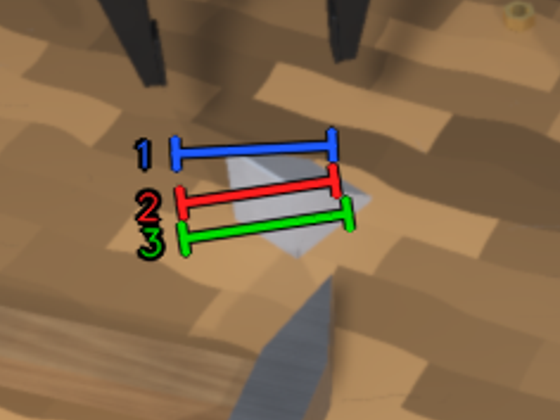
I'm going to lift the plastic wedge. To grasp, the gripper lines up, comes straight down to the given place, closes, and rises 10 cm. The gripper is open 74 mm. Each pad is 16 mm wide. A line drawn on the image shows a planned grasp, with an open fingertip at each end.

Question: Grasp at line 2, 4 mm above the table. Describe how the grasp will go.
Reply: A finger hits the plastic wedge on the way in.
